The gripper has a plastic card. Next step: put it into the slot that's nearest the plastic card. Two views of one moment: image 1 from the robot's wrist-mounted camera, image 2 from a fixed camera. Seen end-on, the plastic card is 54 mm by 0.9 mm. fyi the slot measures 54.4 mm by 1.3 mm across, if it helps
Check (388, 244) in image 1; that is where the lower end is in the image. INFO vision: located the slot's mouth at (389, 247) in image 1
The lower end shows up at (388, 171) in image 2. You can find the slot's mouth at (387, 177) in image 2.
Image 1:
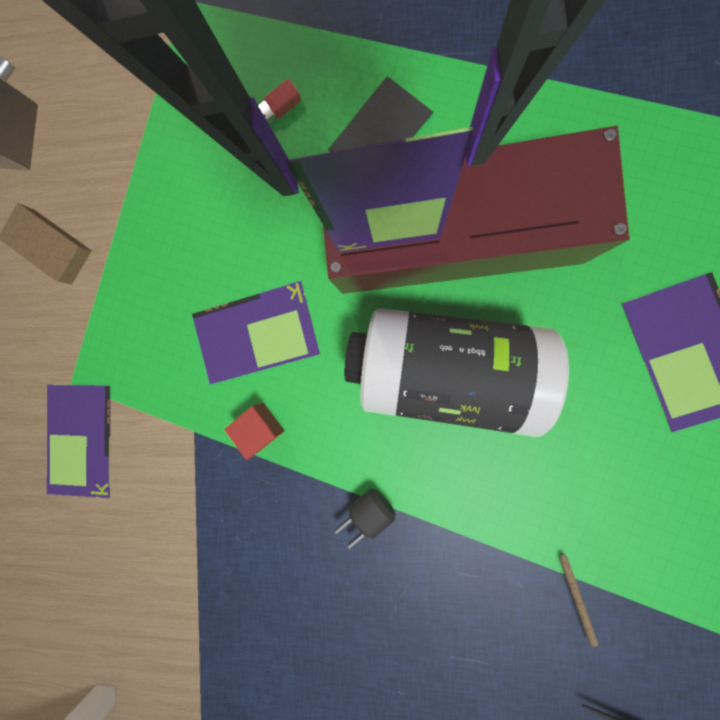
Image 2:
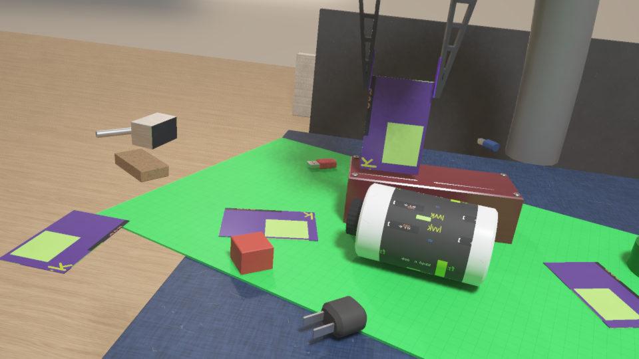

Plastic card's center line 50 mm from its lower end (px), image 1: (383, 202)
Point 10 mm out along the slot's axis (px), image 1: (388, 241)
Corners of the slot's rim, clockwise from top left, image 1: (342, 253), (437, 240), (437, 242), (342, 255)
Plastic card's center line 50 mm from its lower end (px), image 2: (396, 119)
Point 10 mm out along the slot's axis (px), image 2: (389, 167)
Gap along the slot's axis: 0.0053 m
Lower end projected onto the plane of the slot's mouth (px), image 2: (387, 177)
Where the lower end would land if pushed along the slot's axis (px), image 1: (389, 247)
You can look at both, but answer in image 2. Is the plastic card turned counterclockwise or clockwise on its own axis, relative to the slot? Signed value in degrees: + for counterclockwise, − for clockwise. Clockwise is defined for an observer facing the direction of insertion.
0
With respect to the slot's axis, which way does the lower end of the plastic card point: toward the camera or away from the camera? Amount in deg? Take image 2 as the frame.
0°
